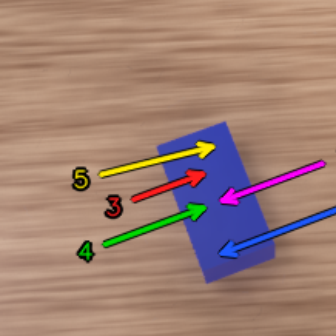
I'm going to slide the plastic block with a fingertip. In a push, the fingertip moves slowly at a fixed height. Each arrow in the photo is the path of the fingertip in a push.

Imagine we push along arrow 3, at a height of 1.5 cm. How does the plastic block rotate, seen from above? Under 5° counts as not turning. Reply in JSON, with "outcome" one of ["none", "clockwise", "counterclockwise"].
{"outcome": "clockwise"}
